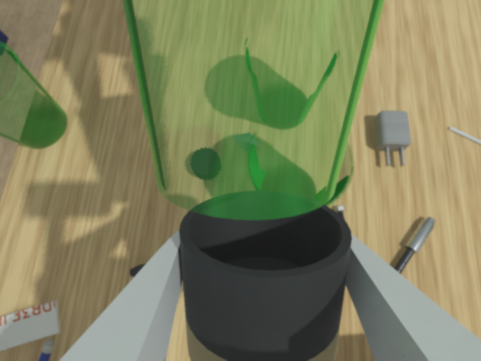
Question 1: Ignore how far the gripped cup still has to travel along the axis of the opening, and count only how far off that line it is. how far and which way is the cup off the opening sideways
6.3 mm left
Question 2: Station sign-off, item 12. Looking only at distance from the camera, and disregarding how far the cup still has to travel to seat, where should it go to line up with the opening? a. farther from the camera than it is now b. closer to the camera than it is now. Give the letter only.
a
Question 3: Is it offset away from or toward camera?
Toward
